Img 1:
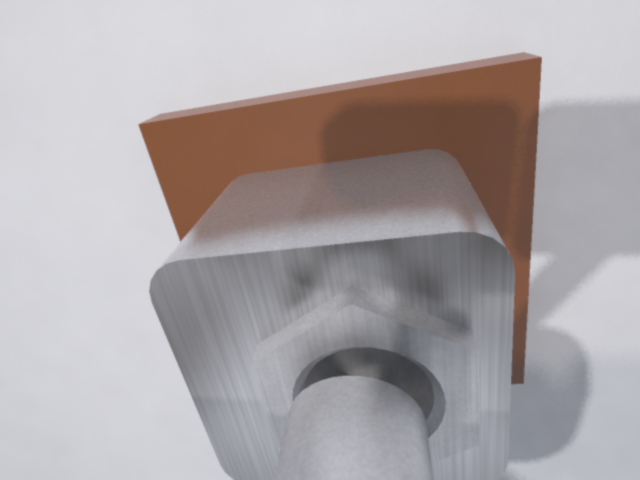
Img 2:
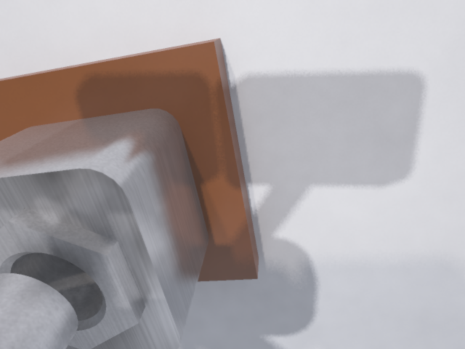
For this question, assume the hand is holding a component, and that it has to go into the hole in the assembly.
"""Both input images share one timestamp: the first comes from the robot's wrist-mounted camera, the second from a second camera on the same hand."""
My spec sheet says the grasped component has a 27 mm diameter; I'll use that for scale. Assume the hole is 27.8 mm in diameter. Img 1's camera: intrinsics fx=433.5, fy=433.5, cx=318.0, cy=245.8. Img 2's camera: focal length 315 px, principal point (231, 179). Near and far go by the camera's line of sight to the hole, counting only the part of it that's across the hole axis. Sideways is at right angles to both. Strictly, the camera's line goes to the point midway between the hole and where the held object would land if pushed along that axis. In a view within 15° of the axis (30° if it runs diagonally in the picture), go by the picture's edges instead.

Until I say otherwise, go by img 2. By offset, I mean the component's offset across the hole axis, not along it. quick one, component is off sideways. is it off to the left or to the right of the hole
to the left
